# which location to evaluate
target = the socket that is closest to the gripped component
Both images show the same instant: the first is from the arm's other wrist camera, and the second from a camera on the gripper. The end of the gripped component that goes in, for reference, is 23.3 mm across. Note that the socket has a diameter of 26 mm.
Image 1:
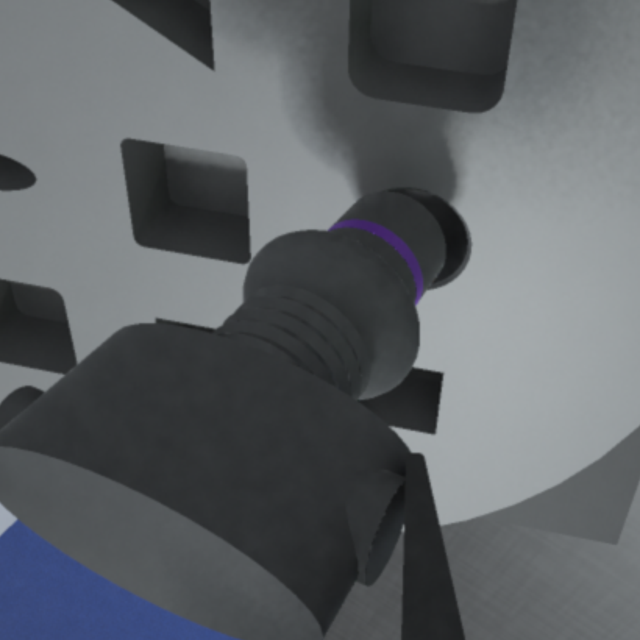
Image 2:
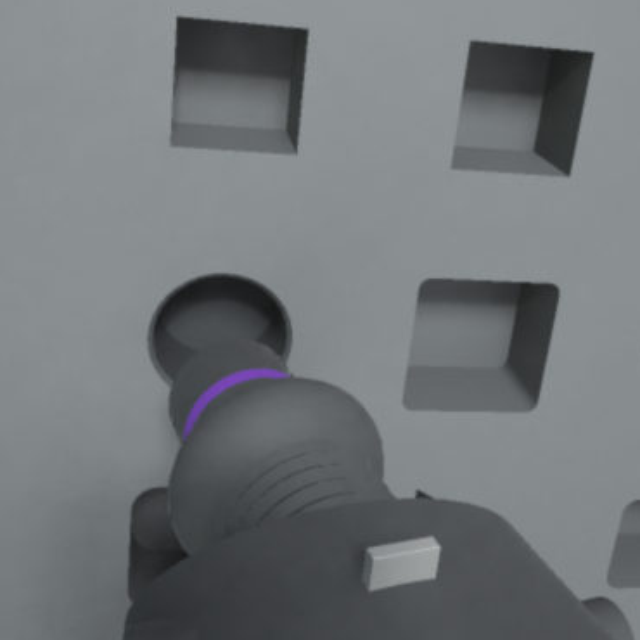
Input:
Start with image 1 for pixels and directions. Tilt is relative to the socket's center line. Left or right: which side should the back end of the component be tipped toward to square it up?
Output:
Right

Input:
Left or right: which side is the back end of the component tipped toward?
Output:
Left

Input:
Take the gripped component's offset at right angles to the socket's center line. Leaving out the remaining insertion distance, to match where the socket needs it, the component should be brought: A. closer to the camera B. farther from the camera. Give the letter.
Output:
B

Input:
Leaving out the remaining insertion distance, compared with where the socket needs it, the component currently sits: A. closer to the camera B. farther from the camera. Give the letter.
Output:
A

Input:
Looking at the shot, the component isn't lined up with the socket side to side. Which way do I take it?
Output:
Right

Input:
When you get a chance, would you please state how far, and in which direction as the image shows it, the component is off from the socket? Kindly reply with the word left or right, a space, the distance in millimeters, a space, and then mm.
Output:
left 3.0 mm
